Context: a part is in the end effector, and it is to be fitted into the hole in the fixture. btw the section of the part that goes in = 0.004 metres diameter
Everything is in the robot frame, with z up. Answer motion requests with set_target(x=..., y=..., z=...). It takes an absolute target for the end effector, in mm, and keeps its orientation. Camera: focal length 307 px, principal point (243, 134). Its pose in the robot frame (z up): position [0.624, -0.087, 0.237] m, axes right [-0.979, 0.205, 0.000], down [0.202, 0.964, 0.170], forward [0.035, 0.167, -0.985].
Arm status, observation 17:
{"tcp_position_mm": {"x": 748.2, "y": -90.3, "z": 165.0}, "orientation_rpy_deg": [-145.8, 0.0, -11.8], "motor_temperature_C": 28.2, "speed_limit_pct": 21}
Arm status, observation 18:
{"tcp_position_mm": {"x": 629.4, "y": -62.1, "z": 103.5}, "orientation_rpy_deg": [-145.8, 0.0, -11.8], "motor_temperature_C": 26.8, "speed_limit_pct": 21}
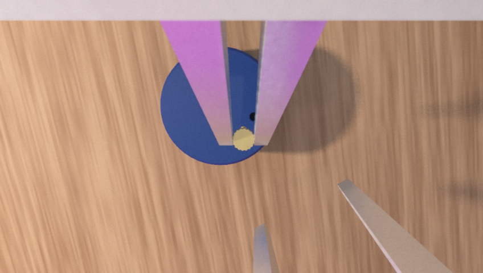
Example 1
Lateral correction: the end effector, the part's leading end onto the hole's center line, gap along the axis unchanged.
set_target(x=622.3, y=-63.0, z=103.5)
